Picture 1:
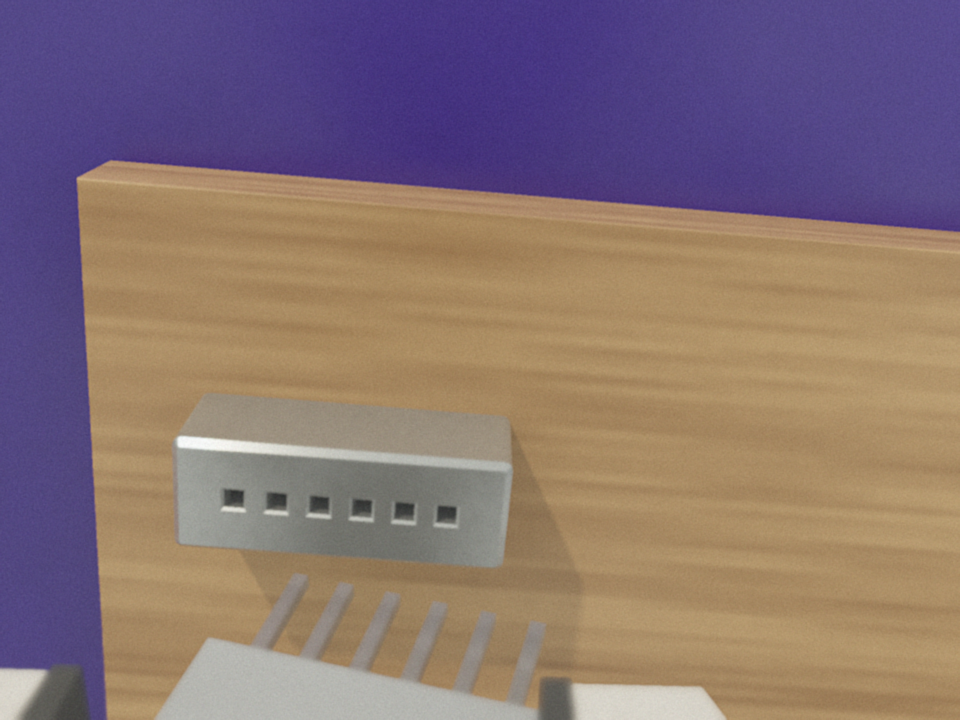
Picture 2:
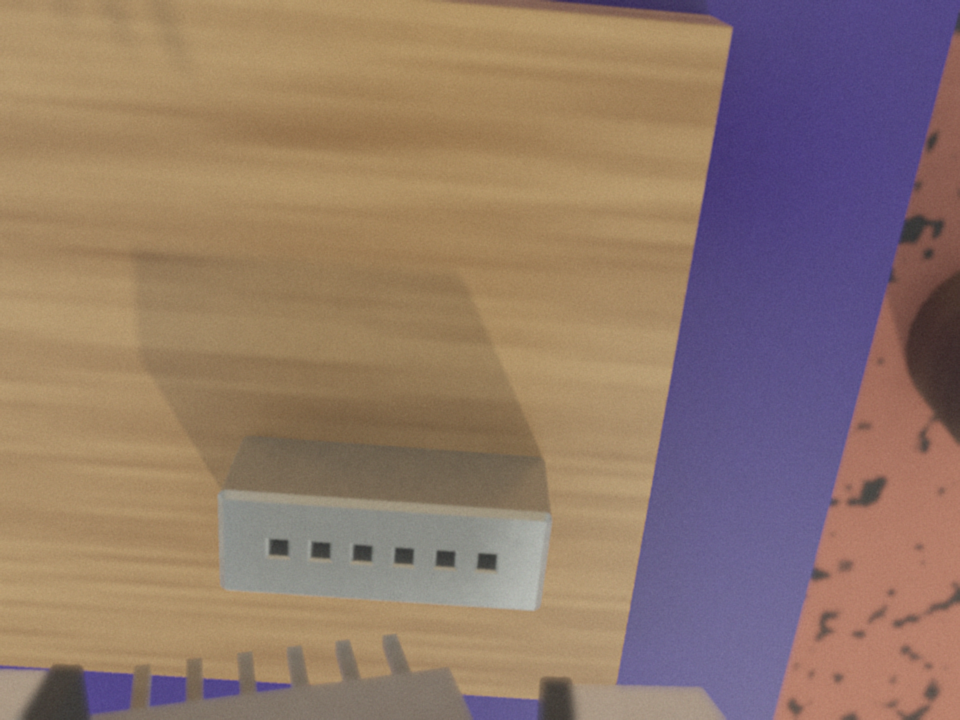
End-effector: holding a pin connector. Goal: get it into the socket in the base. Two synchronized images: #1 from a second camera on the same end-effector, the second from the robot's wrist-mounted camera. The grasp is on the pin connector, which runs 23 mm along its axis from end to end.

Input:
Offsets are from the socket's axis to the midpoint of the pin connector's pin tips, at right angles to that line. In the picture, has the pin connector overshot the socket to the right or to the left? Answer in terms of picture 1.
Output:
It has overshot to the right.
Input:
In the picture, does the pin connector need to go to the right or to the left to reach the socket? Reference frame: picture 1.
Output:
It needs to go to the left.
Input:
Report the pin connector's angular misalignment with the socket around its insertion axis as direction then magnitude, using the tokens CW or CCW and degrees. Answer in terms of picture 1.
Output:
CCW 3.0
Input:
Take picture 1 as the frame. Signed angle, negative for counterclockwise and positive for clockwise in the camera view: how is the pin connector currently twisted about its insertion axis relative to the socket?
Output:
-3.0°
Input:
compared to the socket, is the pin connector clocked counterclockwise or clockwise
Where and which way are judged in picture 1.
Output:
counterclockwise
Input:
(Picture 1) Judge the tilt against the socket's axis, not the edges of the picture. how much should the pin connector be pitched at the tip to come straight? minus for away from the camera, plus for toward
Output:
-13.5°
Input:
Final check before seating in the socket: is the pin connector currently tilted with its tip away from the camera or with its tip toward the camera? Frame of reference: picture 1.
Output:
It is tilted with its tip 13.5° toward the camera.
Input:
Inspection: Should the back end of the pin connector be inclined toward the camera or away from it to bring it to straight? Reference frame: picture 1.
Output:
The back end should be inclined 13.5° toward the camera.
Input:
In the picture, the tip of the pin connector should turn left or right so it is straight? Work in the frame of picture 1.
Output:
left
